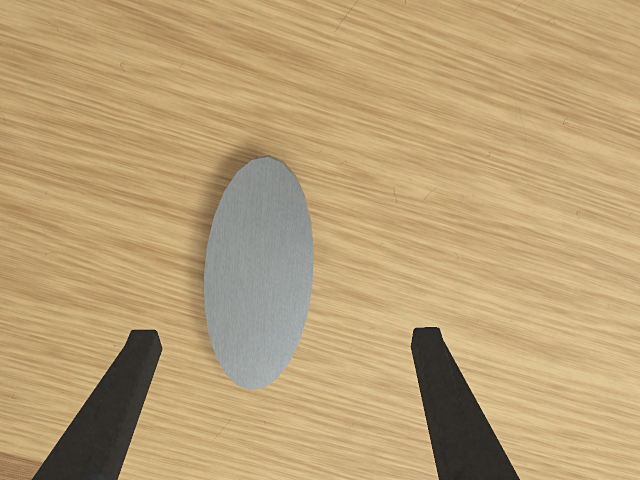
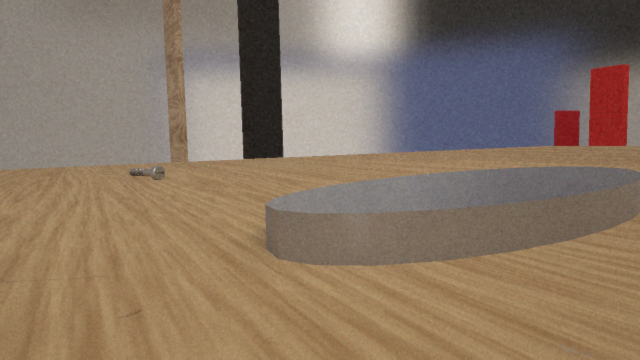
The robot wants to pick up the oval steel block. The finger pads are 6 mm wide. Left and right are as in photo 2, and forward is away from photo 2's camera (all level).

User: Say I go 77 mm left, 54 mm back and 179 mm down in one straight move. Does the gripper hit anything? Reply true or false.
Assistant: false
